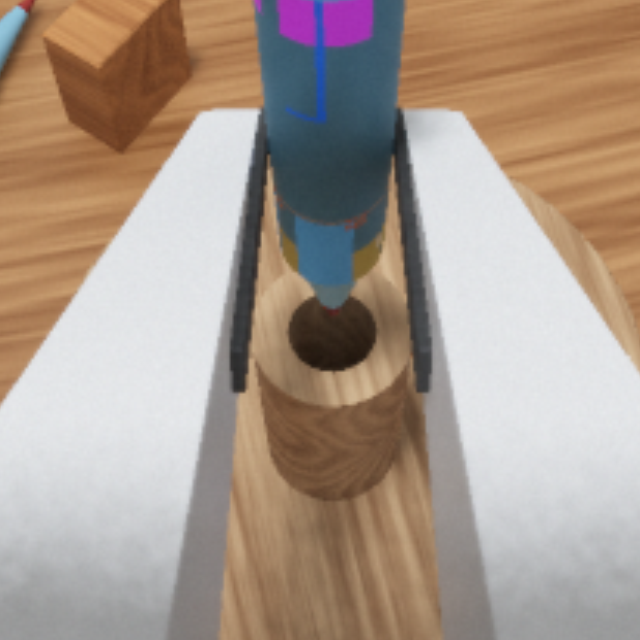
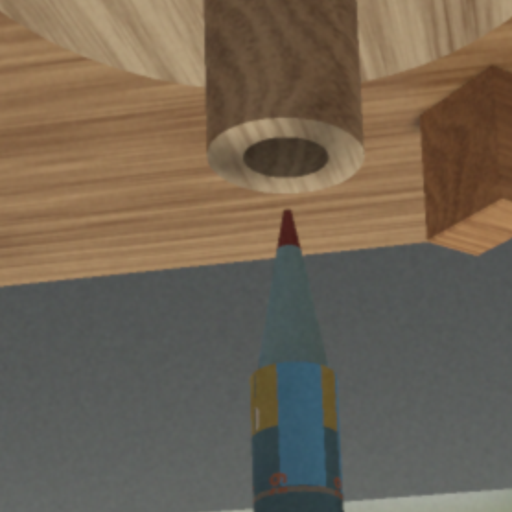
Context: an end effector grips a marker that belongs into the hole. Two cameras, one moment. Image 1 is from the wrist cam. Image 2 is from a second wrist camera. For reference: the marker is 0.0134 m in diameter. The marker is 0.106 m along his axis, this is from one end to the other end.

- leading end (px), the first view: [332, 312]
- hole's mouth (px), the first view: [332, 331]
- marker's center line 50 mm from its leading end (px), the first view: [331, 165]
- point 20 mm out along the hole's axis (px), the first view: [332, 275]
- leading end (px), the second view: [287, 210]
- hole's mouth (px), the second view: [286, 158]
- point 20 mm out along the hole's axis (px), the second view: [289, 273]
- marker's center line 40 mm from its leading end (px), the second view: [296, 445]
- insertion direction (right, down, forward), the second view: [-0.05, -0.98, 0.20]
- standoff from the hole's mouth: 9.8 mm
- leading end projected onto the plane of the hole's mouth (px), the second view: [285, 154]
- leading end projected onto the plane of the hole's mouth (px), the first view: [332, 337]

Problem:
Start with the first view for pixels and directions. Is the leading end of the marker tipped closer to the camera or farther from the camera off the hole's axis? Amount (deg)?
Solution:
farther, 5 degrees

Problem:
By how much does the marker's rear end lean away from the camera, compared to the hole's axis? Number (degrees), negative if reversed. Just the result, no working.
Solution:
-5

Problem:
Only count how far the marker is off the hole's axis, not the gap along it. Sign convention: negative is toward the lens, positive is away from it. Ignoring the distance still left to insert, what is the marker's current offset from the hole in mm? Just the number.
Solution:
-1.1

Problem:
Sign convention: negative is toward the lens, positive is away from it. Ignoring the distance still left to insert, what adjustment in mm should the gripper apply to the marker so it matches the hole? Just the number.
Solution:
1.1

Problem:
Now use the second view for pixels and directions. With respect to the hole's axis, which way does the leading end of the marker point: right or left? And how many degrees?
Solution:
0 degrees
